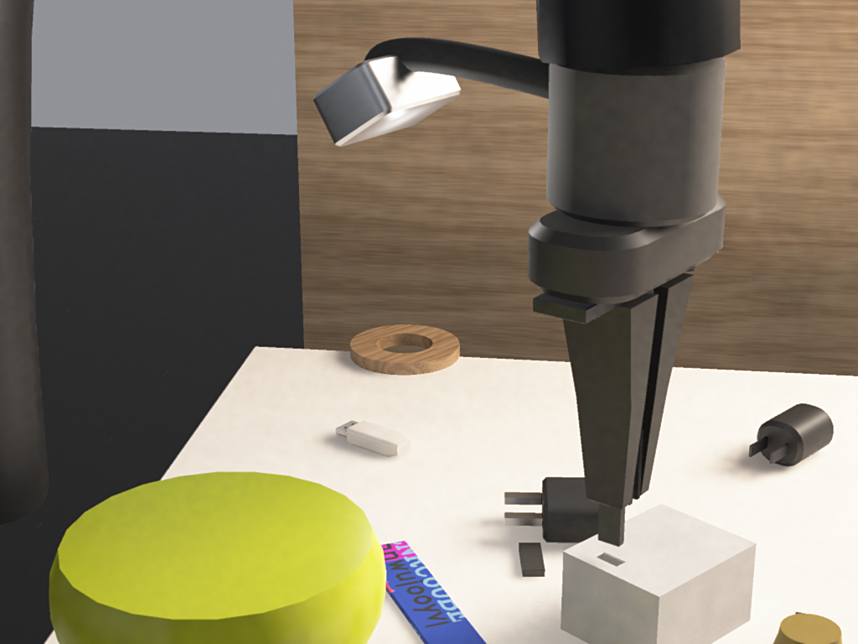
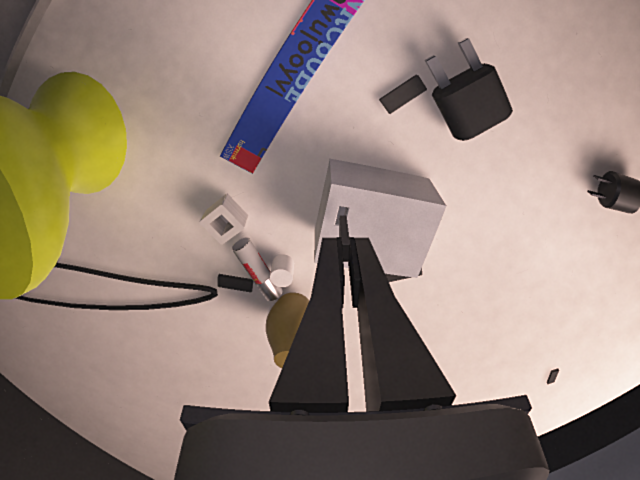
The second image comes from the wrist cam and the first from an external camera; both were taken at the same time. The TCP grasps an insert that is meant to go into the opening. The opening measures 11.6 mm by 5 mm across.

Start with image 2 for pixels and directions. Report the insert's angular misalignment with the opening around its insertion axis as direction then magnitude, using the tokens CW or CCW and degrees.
CCW 10.6
